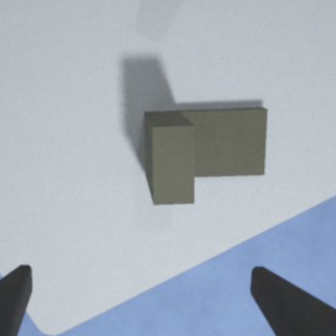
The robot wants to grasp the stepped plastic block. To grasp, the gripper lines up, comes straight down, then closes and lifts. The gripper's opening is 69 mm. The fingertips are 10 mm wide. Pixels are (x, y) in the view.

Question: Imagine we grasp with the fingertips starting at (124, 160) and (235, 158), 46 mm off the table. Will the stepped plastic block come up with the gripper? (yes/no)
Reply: yes
